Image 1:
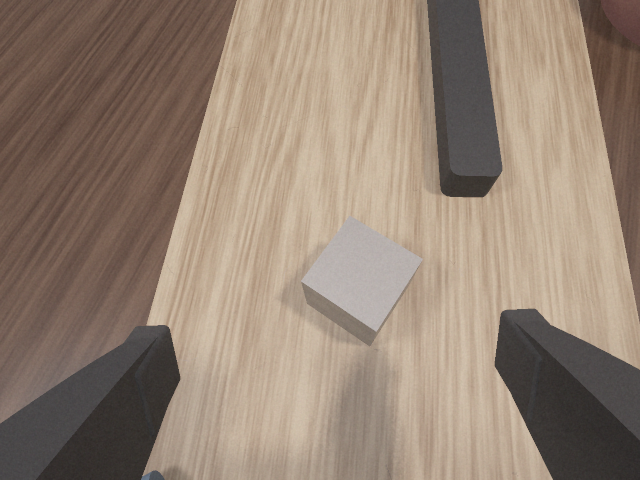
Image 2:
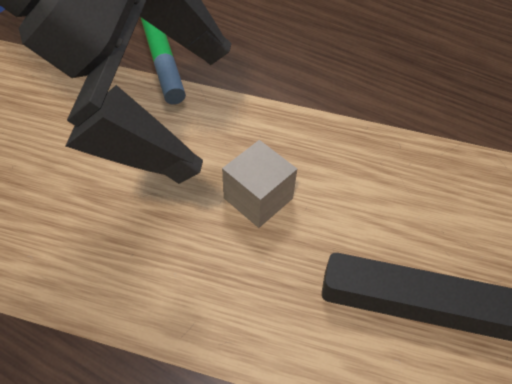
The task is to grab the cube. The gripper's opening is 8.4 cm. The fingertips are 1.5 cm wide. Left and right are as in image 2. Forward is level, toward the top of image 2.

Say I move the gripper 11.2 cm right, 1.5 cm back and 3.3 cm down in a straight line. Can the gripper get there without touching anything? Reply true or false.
true
